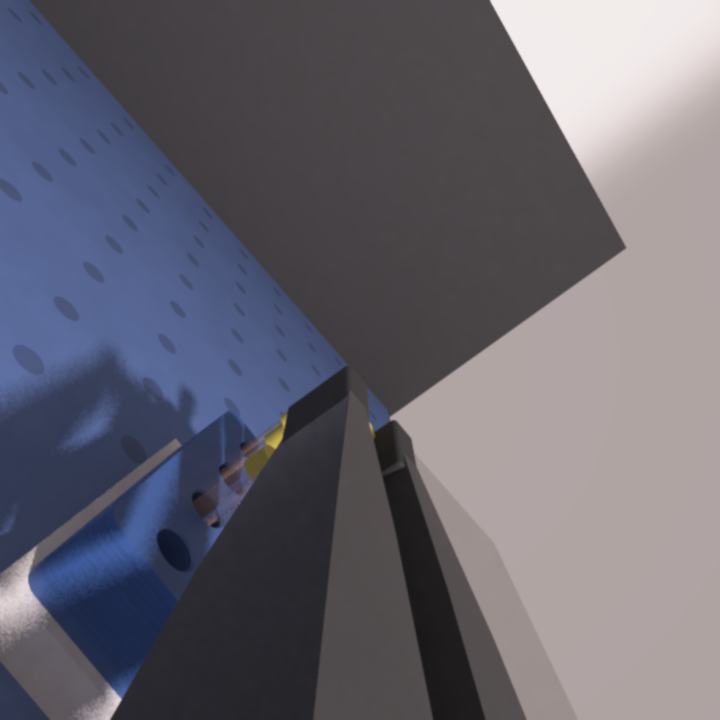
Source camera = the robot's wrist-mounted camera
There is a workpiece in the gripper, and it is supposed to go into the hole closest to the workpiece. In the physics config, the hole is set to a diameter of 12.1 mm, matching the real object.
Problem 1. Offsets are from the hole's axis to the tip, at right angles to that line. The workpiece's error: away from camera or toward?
Away from the camera.

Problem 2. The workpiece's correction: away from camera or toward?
Toward the camera.

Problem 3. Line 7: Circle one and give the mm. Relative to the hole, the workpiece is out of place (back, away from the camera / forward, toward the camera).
Back, away from the camera, 3.3 mm

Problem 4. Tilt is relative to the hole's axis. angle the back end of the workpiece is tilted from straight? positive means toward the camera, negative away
+3°

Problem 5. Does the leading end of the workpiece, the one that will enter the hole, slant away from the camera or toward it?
away
